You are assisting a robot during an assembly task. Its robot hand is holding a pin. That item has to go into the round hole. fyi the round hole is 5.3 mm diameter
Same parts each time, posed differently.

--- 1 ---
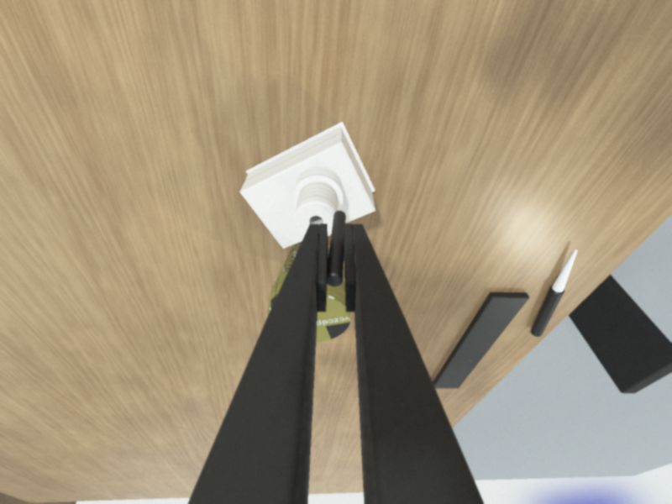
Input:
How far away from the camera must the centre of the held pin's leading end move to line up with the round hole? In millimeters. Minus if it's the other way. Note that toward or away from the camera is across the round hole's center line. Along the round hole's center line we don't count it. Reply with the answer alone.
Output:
3.2
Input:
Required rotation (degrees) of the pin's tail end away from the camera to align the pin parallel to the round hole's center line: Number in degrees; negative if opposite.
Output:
4
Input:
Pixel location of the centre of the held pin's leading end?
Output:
(339, 215)
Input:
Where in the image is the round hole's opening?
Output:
(316, 221)
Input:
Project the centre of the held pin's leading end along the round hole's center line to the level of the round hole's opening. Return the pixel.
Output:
(339, 215)

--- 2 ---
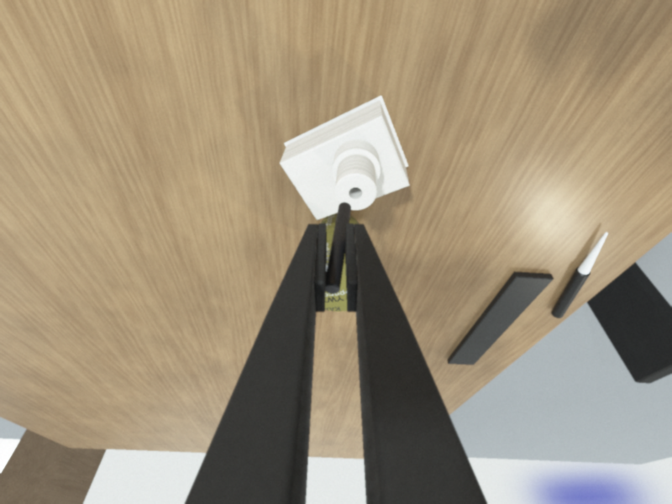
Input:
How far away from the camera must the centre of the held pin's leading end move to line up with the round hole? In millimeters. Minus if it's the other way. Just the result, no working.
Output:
1.6
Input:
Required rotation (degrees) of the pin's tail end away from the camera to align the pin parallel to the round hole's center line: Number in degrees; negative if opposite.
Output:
-4
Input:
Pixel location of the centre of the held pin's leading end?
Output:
(344, 206)
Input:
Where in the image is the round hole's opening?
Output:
(355, 193)
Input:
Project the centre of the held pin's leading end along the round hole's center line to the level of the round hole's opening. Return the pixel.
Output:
(346, 189)
